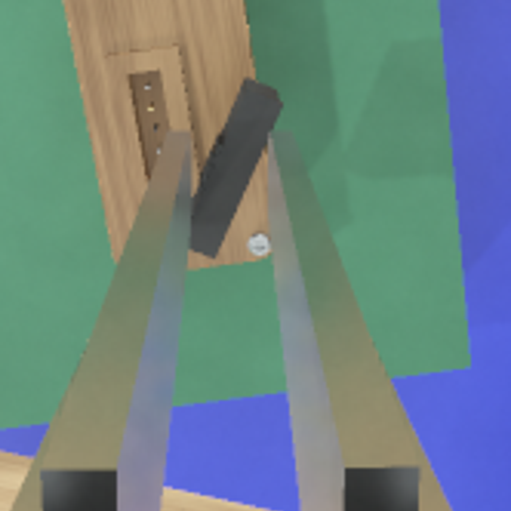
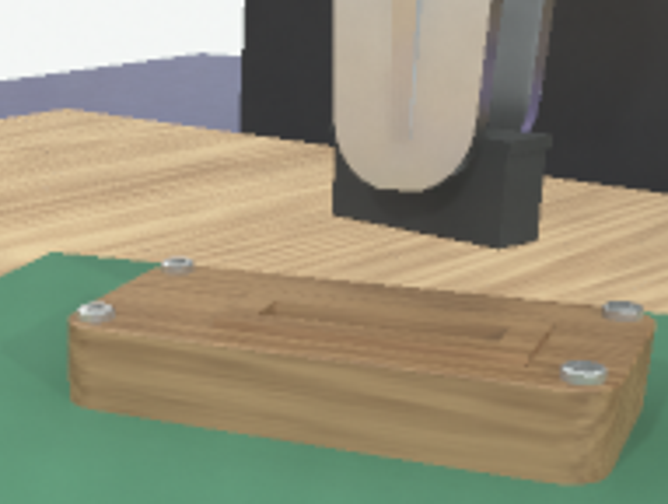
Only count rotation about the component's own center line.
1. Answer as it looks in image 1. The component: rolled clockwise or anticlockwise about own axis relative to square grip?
Clockwise

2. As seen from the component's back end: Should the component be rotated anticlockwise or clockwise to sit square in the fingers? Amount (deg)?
22.8 degrees anticlockwise

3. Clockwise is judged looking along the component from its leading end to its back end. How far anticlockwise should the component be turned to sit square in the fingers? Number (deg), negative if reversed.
-22.8

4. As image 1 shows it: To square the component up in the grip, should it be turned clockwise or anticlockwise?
Anticlockwise
